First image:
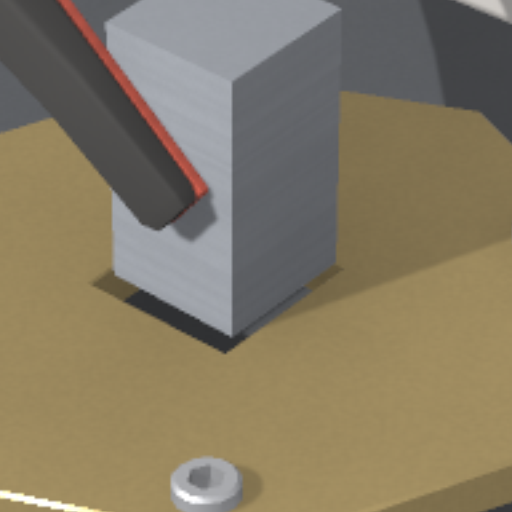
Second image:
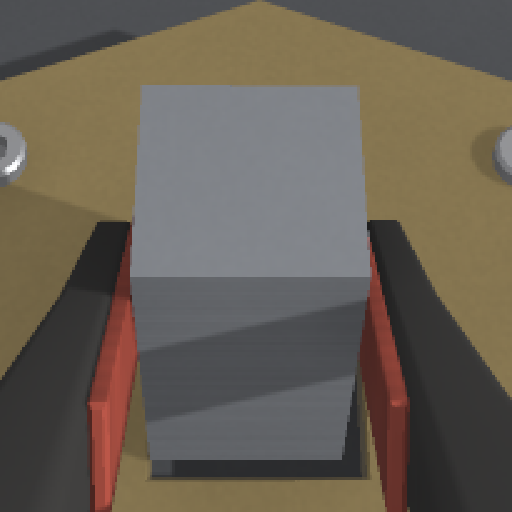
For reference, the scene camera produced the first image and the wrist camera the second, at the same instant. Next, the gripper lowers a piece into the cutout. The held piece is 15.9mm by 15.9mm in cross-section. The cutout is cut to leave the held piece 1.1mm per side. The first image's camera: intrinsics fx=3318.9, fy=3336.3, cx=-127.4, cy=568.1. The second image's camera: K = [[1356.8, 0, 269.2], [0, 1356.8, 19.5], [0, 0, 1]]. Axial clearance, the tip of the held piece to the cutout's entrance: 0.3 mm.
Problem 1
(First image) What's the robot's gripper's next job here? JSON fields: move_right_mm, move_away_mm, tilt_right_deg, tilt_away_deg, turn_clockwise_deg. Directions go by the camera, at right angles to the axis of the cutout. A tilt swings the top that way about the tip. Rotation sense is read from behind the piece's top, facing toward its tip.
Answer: {"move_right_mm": -0.8, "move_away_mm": -0.6, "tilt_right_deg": -1, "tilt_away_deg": 1, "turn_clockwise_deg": 0}
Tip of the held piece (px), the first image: [224, 268]
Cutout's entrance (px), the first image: [217, 274]
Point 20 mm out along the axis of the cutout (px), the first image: [212, 108]
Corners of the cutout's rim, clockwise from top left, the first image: [90, 282], [209, 201], [343, 266], [225, 352]
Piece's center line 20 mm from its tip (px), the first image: [224, 103]
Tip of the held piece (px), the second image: [246, 370]
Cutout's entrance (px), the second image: [257, 373]
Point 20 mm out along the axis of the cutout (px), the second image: [261, 260]
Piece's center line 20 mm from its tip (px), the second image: [248, 250]
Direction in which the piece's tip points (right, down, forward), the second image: [-0.02, 0.65, 0.76]
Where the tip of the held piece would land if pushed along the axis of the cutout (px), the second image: [245, 371]
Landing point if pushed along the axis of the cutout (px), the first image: [225, 270]
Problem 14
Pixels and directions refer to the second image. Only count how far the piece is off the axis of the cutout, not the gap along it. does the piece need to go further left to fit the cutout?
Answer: no
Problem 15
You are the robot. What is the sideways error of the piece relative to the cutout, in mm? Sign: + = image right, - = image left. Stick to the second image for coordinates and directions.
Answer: -1 mm
